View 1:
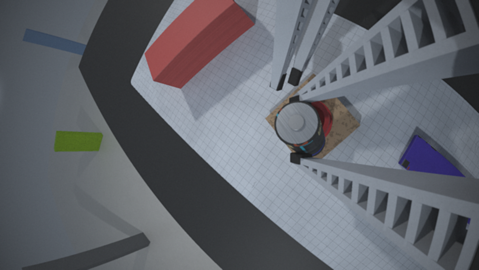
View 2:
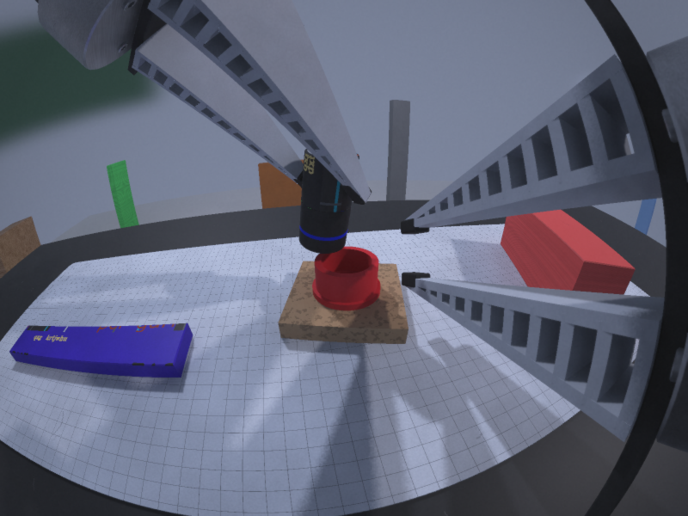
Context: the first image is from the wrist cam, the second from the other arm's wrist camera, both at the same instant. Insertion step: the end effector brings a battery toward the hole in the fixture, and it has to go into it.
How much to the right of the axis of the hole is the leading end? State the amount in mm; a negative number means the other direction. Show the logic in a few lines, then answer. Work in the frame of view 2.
Leading end at [322, 240], hole at [346, 260]
Gap along the axis ≈ 6.7 mm
Pushed straight in, it lands at [322, 251]
Its miss has a component of 23.6 px to the left
Scale that way ≈ 1.83 px/mm
Offset = 23.6 / 1.83 = 12.9 mm
Final answer: -12.9
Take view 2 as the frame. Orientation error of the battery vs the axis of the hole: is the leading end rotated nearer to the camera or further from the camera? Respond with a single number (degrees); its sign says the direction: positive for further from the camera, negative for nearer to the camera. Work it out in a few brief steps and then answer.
If it were straight, the battery would be seen about 66° from end-on
It's seen about 57° from end-on
Its rear end leans 66 - 57 = 9° nearer to the camera, so its leading end points further from the camera
Final answer: 9
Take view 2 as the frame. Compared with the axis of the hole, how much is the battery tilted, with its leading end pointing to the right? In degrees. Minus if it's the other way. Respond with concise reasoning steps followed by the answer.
Leading end at [322, 240]
30 mm back along its center line: [327, 190]
If it were straight, that would be at [320, 187]
The difference has a component of 7.5 px to the right
At about 1.97 px/mm, that's 7.5 / 1.97 = 3.8 mm
Its rear end leans asin(3.8 / 30) = 7° that way, so its leading end points to the left
Final answer: -7
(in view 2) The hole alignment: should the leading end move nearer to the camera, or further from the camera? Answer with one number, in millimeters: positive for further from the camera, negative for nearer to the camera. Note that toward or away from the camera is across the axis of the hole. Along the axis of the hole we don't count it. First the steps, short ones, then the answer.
Leading end at [322, 240], hole at [346, 260]
Gap along the axis ≈ 6.7 mm
Pushed straight in, it lands at [322, 251]
Its miss has a component of 9.6 px further from the camera
Scale that way ≈ 0.85 px/mm
Offset = 9.6 / 0.85 = 11.3 mm
Final answer: -11.3
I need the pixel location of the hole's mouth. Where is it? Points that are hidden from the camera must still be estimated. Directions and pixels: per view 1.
[308, 119]
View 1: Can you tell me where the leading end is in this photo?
[308, 140]
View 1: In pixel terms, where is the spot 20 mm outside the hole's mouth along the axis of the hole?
[303, 116]
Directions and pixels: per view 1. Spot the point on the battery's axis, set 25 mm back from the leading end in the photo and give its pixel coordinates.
[303, 133]
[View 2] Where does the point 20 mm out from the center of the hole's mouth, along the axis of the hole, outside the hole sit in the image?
[346, 224]
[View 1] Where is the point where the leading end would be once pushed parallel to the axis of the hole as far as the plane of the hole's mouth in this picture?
[310, 140]
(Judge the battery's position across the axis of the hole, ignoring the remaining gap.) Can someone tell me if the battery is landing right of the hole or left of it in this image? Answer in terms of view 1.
It's landing right of it.
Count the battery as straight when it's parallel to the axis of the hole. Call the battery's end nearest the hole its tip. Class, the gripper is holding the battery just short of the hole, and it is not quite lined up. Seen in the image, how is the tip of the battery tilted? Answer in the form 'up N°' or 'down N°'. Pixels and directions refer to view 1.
down 11°
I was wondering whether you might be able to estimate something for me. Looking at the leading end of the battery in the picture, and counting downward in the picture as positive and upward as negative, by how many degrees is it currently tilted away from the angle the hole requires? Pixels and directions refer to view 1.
+11°
